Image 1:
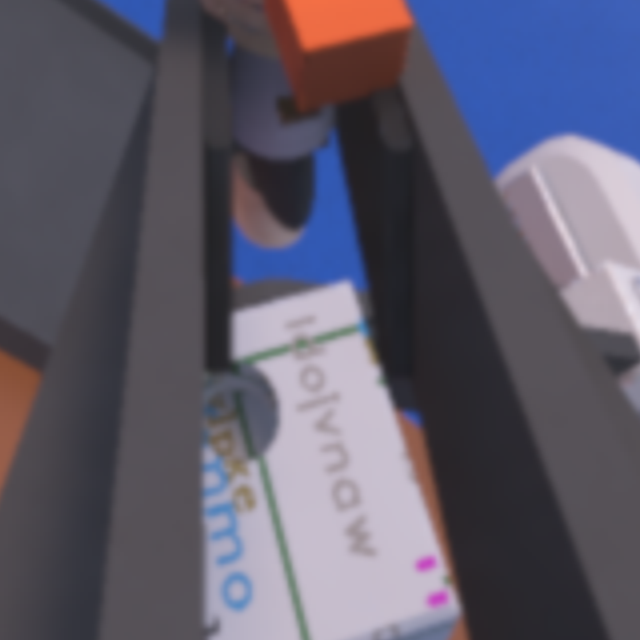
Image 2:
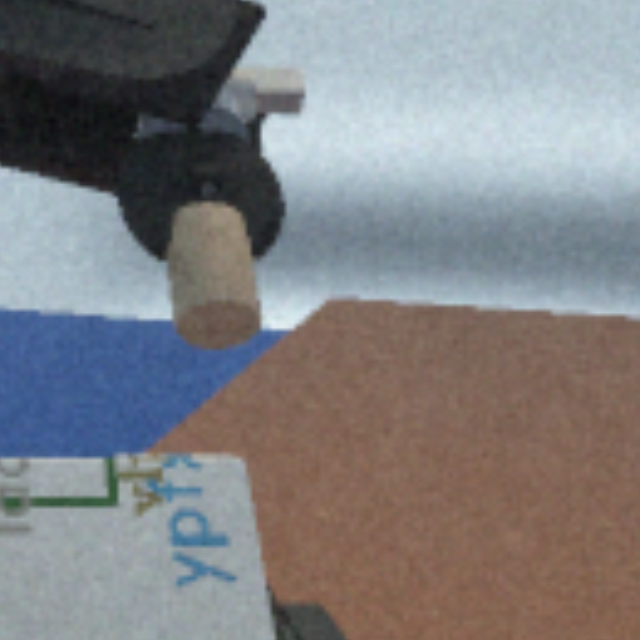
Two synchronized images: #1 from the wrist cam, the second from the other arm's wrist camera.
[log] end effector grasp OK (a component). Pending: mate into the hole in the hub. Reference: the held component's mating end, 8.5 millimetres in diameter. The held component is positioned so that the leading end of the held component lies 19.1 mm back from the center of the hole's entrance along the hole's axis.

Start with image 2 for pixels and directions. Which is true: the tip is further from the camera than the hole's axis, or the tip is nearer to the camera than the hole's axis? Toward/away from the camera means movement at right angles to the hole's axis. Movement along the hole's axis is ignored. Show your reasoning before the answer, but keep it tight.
Image 2: tip at [218, 325], hole at [109, 551]
Image 1: tip at [270, 210], hole at [238, 410]
Let g be the gap along the axis, d the offset away from image 2's camera, and s the offset to the right in image 2
s ≈ 12.7 mm
In image 2 it looks 19.7 mm out along the axis: 0.9 g - 0.44 d + 0.02 s = 19.7
In image 1 it looks 2.5 mm across the axis (right is positive): -0.98 d - 0.19 s = 2.5
Solving: g = 19.2 mm, d = -5.0 mm
=> Nearer

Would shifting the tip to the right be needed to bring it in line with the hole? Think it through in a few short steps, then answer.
Tip at [218, 325], hole at [109, 551]
Gap along the axis ≈ 19.1 mm
Pushed straight in, it lands at [250, 512]
Its miss has a component of 144.6 px to the right
Scale that way ≈ 11.42 px/mm
Offset = 144.6 / 11.42 = 12.7 mm
=> No
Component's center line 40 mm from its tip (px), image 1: [282, 1]
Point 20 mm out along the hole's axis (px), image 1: [241, 339]
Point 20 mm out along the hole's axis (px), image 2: [92, 359]
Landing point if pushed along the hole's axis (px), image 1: [265, 283]

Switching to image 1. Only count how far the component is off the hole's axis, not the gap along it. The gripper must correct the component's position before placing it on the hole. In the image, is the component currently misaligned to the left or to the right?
To the right

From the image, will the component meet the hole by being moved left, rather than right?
Yes
